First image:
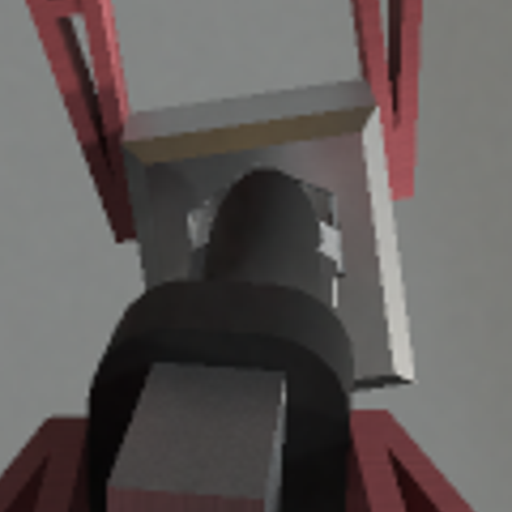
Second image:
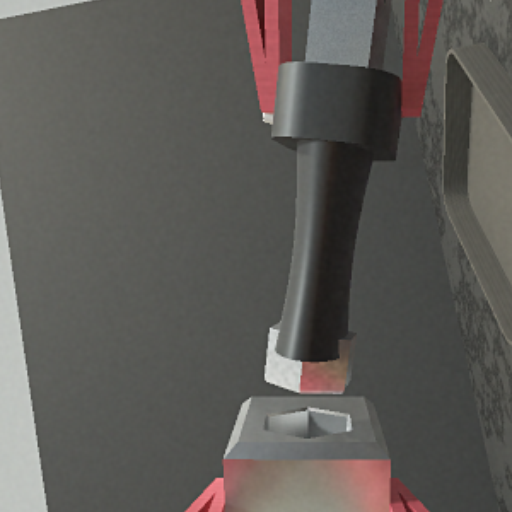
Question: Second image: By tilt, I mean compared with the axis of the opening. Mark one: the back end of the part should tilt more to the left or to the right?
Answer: left
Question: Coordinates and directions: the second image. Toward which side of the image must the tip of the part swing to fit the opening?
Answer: Right
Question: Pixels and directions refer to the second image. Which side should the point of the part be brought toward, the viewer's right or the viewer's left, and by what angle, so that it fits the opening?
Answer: The viewer's right, 7°
